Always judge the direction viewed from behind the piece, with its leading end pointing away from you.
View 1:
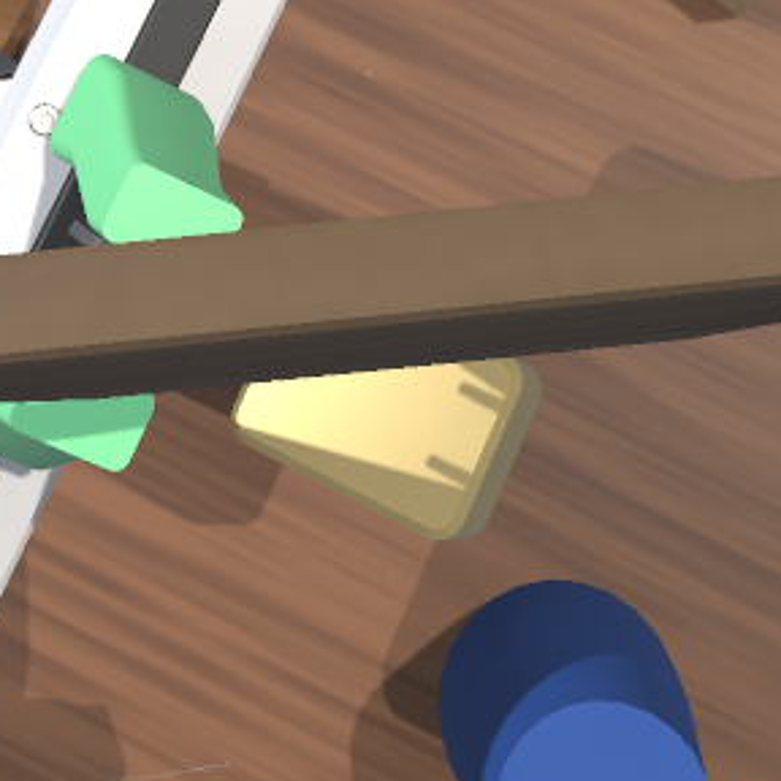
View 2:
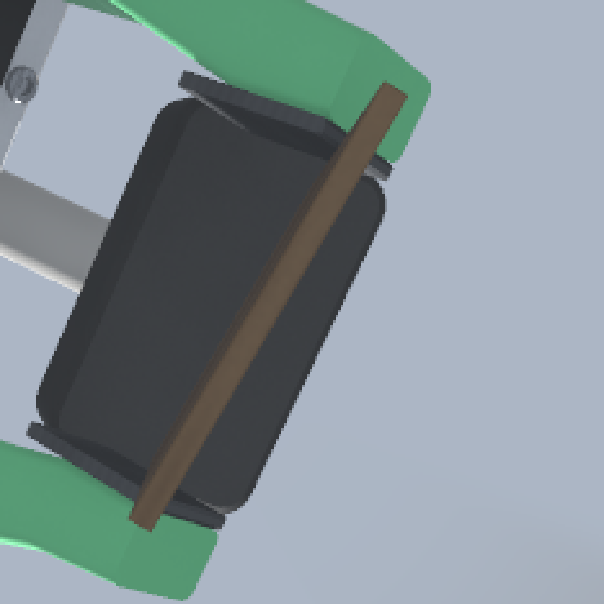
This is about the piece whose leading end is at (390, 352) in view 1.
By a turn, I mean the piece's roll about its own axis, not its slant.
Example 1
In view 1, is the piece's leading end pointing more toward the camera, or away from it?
Away

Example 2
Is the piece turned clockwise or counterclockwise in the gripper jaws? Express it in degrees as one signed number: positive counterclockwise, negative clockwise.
6
